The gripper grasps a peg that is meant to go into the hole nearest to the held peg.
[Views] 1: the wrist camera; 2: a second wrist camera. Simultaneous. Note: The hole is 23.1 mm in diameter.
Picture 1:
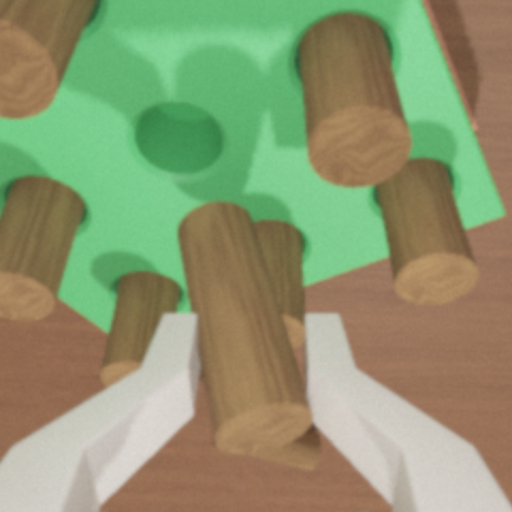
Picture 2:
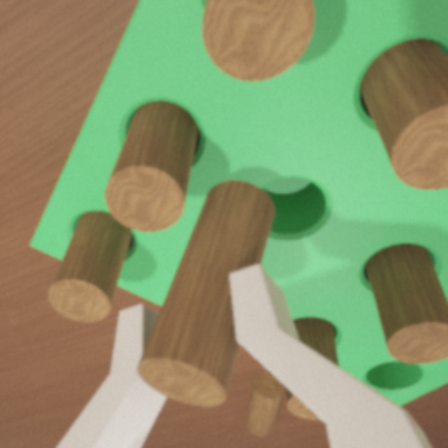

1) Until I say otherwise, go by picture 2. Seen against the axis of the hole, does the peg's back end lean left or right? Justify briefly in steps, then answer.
Tip at (239,207)
50 mm back along its center line: (190,355)
If it were straight, that would be at (234,347)
The difference has a component of 47.5 px left
At about 4.54 px/mm, that's 47.5 / 4.54 = 10.5 mm
Its back end leans asin(10.5 / 50) = 12° that way, so its tip points right
=> left

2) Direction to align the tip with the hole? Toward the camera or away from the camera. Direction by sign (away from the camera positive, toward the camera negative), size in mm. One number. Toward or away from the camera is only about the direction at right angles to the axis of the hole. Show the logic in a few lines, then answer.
Picture 2: tip at (239,207), hole at (289,210)
Picture 1: tip at (215,229), hole at (178,144)
Let g be the gap along the axis, d the offset away from picture 2's camera, and s the offset to the right in picture 2
s ≈ -14.9 mm
In picture 2 it looks -2.4 mm out along the axis: 0.6 g + 0.79 d + 0.06 s = -2.4
In picture 1 it looks 20.2 mm out along the axis: 0.63 g - 0.77 d - 0.11 s = 20.2
Solving: g = 14.1 mm, d = -12.6 mm
=> 12.6

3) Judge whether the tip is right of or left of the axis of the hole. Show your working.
Tip at (239,207), hole at (289,210)
Gap along the axis ≈ 14.1 mm
Pushed straight in, it lands at (240,180)
Its miss has a component of 48.2 px left
Scale that way ≈ 3.23 px/mm
Offset = 48.2 / 3.23 = 14.9 mm
=> left

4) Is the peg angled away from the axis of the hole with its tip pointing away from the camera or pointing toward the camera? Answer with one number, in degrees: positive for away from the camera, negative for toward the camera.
-5
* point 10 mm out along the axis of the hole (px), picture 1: (174,169)
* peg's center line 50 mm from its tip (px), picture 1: (256,397)
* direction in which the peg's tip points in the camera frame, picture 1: [-0.24, -0.71, 0.67]
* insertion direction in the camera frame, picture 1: [-0.01, -0.73, 0.68]
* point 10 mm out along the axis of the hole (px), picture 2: (291,229)
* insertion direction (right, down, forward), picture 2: [0.14, -0.68, 0.72]
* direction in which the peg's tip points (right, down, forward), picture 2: [0.32, -0.74, 0.59]
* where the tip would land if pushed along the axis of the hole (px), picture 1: (218,193)

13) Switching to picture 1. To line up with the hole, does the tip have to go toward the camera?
yes
